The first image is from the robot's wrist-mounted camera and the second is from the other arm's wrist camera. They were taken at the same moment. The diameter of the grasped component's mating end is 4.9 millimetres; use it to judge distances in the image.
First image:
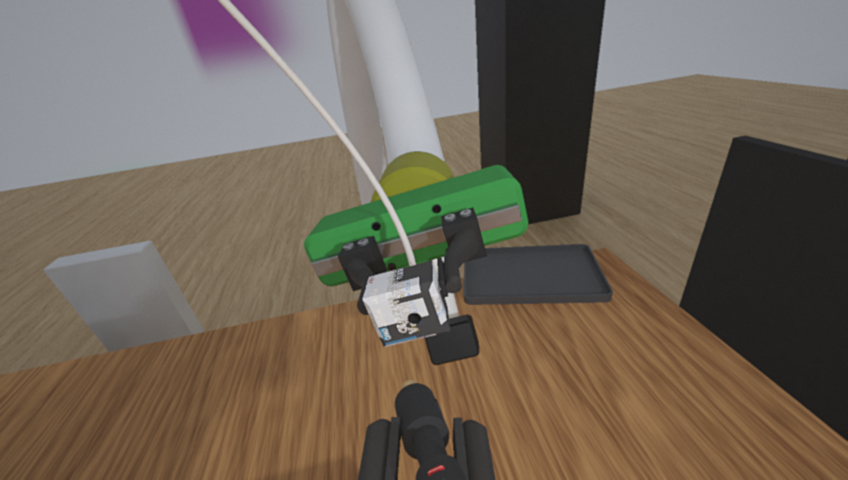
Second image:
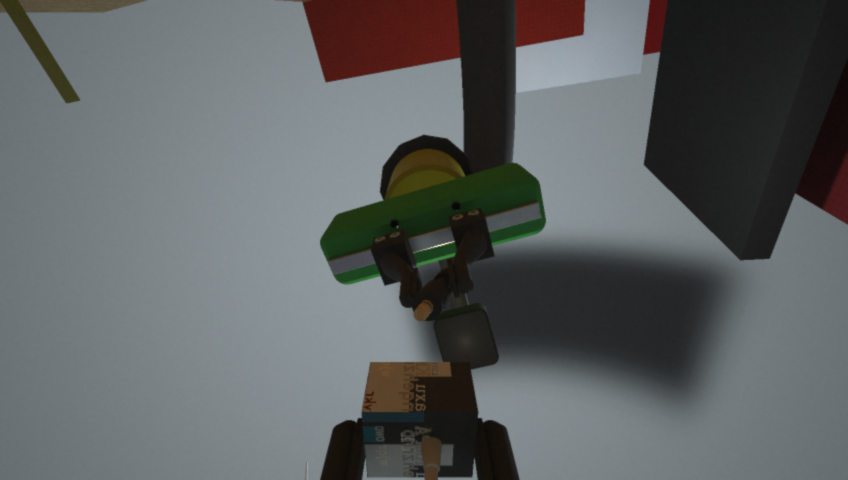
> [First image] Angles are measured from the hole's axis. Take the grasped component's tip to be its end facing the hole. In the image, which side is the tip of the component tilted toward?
Left

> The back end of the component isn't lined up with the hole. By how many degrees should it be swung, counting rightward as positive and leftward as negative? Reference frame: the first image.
-11°

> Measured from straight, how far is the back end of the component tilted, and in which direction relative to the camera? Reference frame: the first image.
17°, toward the camera

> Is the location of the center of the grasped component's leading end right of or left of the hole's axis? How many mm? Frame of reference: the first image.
Left, 0.3 mm

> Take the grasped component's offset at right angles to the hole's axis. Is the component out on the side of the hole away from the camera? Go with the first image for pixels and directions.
Yes

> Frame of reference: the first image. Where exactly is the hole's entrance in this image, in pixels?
[414, 318]

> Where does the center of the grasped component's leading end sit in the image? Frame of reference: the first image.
[409, 387]

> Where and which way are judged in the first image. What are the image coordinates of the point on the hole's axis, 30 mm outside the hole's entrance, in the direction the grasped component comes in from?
[411, 379]

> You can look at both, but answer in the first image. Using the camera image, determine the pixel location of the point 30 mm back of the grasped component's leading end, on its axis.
[431, 454]

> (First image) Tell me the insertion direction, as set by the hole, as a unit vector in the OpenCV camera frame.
[0.02, -0.41, 0.91]

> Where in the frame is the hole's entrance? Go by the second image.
[429, 386]

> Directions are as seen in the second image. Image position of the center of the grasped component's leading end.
[420, 315]

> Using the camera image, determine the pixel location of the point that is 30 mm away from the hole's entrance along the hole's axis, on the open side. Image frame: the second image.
[427, 323]

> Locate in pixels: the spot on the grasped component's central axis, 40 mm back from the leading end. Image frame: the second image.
[445, 282]

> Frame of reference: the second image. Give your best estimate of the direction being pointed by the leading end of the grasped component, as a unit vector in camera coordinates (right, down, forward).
[-0.28, 0.19, -0.94]

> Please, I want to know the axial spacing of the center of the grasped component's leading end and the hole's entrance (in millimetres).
26.0 mm

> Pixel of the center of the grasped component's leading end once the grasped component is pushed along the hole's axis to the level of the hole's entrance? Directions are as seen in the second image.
[420, 369]

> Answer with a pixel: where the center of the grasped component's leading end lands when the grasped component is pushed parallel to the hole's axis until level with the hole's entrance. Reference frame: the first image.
[412, 333]
